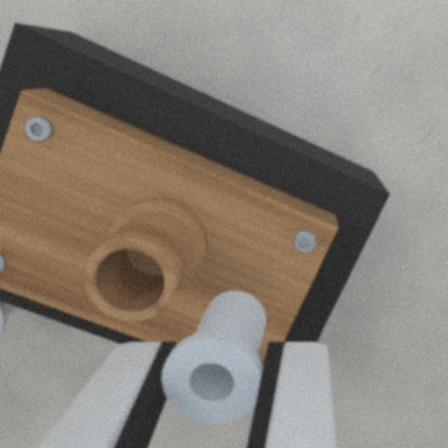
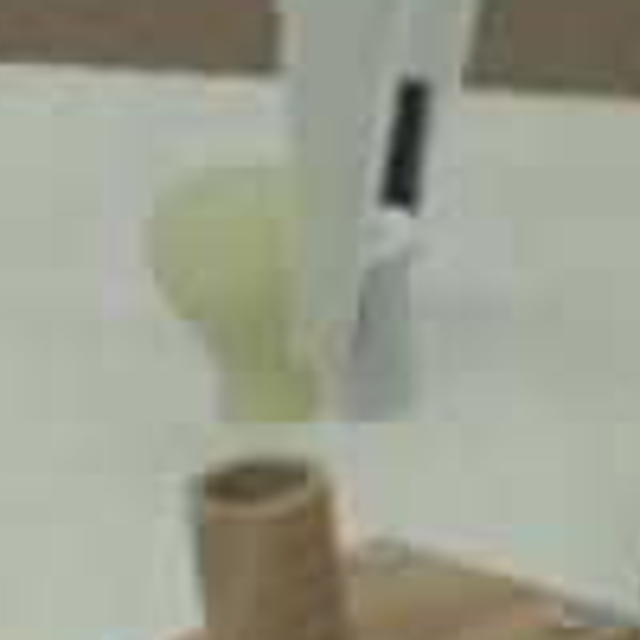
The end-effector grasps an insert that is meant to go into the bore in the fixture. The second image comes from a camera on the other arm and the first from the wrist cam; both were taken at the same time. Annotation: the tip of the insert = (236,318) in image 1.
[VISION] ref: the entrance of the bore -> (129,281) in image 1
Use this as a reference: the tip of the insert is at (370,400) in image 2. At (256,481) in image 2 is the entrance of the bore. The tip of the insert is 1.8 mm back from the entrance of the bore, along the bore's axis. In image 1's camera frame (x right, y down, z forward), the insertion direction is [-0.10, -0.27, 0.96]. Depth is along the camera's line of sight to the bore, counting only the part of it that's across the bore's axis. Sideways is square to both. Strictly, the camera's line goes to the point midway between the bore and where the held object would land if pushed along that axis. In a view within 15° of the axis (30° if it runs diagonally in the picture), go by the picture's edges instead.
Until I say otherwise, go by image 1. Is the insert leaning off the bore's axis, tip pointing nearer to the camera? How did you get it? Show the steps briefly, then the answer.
Tip at (236,318)
10 mm back along its center line: (225,347)
If it were straight, that would be at (229,344)
The difference has a component of 4.9 px further from the camera
At about 5.86 px/mm, that's 4.9 / 5.86 = 0.8 mm
Its back end leans asin(0.8 / 10) = 5° that way, so its tip points nearer to the camera
So: Yes
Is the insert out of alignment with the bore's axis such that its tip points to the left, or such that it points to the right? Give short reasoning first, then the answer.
Tip at (236,318)
10 mm back along its center line: (225,347)
If it were straight, that would be at (229,344)
The difference has a component of 2.7 px to the left
At about 6.34 px/mm, that's 2.7 / 6.34 = 0.4 mm
Its back end leans asin(0.4 / 10) = 2° that way, so its tip points to the right
So: Right
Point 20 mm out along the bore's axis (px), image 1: (89,332)
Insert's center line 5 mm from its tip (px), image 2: (366,359)
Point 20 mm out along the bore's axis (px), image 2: (231,300)
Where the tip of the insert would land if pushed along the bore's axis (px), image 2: (372,415)
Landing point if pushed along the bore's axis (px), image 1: (237,314)
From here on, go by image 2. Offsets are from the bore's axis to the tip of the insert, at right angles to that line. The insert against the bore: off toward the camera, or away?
away
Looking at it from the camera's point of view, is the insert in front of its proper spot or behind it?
behind
